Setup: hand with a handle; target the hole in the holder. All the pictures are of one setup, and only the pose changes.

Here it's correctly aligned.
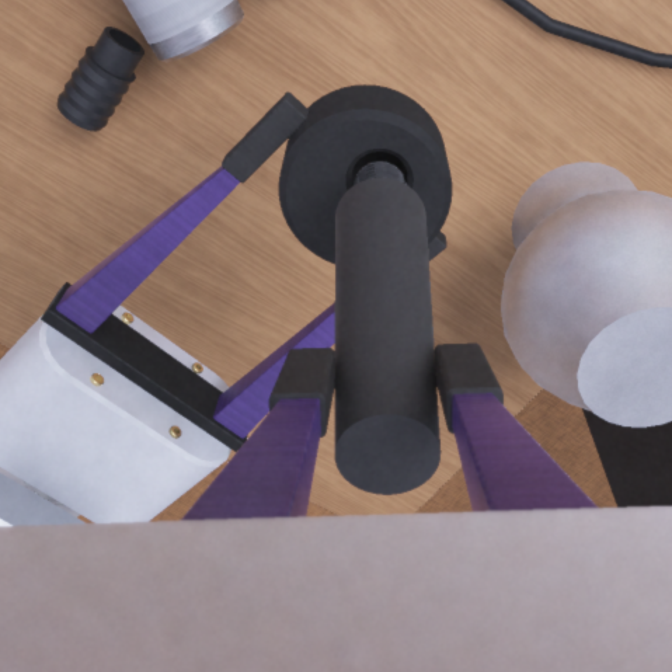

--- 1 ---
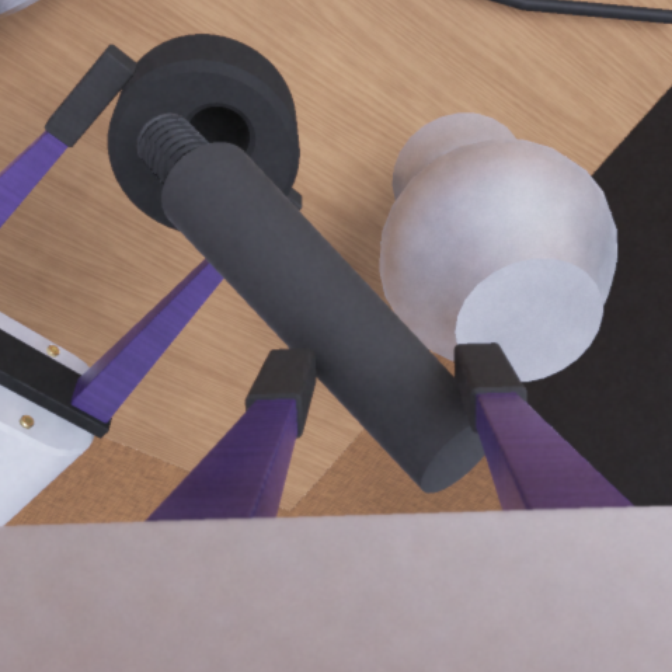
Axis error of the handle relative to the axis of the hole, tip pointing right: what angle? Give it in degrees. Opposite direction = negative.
-33
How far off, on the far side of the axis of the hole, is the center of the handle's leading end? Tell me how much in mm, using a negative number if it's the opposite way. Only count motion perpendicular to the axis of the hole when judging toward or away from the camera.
-2
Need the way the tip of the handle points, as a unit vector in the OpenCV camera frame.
[-0.60, -0.60, 0.52]

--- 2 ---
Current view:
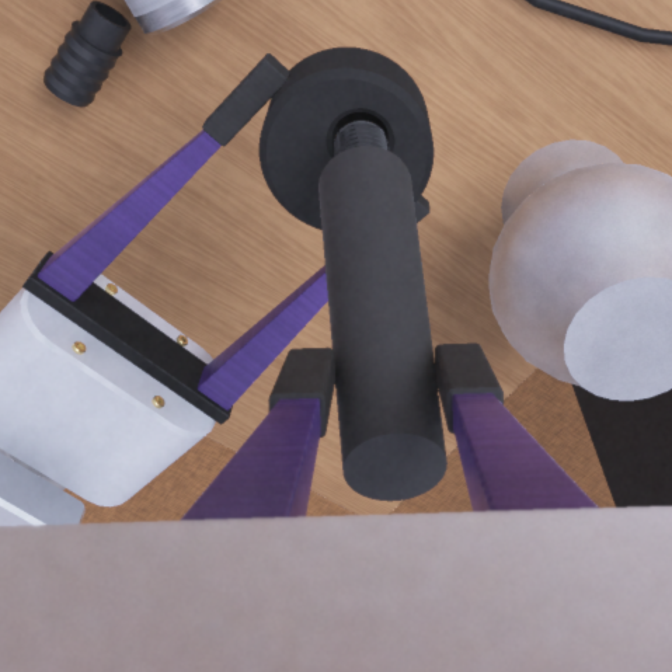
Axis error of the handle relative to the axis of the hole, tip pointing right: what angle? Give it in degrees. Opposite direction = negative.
-4
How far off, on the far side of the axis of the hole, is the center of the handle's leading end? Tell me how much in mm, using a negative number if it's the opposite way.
-3
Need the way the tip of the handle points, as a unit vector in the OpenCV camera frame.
[-0.07, -0.64, 0.77]

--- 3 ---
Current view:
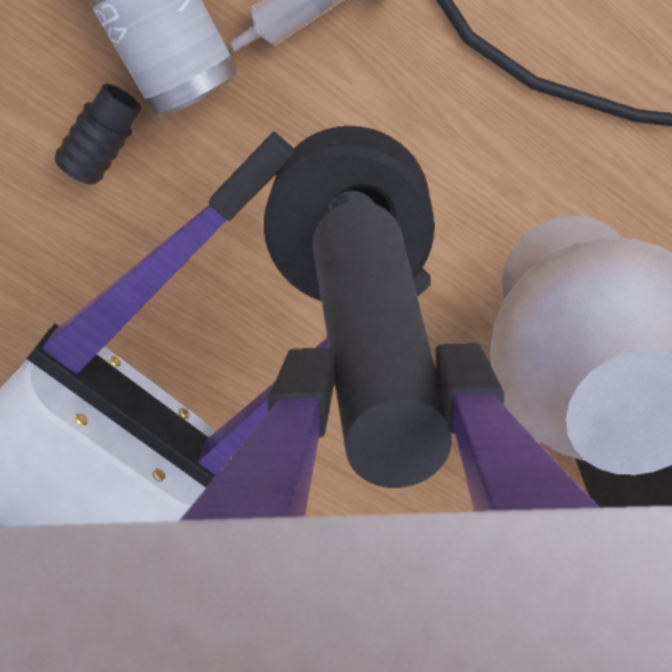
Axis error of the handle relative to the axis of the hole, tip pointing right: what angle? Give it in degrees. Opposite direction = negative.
-5
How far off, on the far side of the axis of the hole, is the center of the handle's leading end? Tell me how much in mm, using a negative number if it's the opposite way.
-1
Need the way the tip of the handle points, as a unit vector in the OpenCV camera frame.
[-0.10, -0.44, 0.89]
